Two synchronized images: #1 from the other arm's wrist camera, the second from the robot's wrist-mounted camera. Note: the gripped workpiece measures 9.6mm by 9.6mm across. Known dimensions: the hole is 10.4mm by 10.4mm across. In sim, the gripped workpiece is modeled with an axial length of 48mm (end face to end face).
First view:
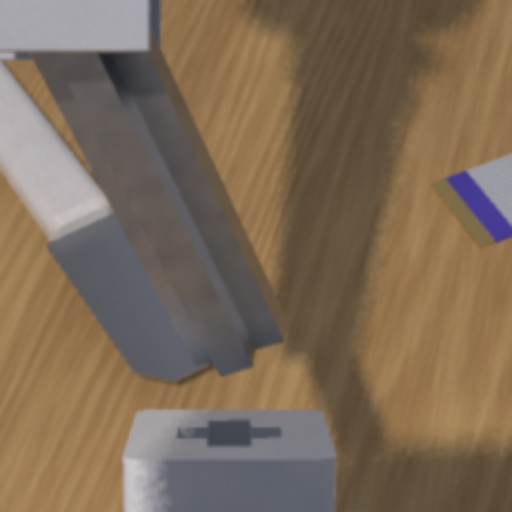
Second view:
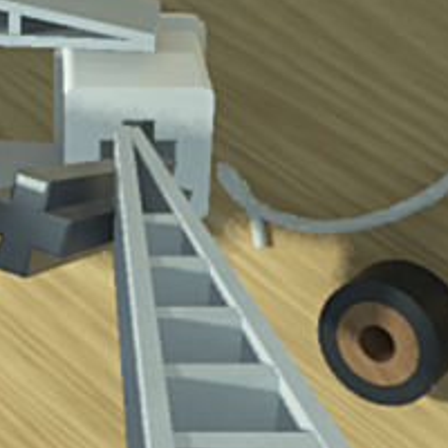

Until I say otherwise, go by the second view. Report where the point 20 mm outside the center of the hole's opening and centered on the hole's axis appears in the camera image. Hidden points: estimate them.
(147,228)
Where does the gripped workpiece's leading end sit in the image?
(155,193)
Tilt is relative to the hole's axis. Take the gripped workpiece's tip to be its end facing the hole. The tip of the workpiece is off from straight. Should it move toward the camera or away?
toward
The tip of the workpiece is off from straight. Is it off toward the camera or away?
away
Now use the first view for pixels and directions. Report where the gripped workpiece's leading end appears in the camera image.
(242,345)
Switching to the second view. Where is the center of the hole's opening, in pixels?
(137,154)
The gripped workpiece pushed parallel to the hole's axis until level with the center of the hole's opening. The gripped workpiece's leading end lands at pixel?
(150,163)
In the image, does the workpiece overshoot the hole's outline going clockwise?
Yes.
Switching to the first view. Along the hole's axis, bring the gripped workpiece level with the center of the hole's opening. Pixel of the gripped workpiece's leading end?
(242,428)
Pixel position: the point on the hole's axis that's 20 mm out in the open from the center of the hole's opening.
(229,231)
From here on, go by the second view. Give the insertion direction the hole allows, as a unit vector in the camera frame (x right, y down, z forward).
[-0.01, -0.37, 0.93]
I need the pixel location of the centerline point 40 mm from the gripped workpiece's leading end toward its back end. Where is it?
(50,217)
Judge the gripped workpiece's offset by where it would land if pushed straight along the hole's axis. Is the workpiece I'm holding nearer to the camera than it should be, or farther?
It's farther than it should be.
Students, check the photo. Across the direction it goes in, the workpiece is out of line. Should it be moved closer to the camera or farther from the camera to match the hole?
Closer
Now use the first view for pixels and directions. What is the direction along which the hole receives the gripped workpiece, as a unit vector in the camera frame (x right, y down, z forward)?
[0.00, 0.97, 0.24]
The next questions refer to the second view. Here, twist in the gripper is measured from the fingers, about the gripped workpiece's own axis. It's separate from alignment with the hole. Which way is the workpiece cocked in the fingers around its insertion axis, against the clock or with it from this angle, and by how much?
With the clock, 16°
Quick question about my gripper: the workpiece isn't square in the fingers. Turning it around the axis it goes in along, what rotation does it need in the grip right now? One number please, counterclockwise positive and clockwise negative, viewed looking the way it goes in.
16°
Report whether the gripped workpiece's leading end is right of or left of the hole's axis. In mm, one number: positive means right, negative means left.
1.6
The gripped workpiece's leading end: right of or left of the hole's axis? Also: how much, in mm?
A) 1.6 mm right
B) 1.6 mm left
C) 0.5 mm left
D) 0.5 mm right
A
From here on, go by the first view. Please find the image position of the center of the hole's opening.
(229,432)
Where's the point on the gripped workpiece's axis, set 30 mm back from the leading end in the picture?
(108,76)
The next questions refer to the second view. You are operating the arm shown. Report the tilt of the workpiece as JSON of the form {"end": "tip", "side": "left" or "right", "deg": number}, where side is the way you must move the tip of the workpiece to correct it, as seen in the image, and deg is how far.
{"end": "tip", "side": "left", "deg": 16}
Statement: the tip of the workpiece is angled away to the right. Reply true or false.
true
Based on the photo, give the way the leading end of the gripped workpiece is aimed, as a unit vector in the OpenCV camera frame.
[0.33, 0.05, 0.94]
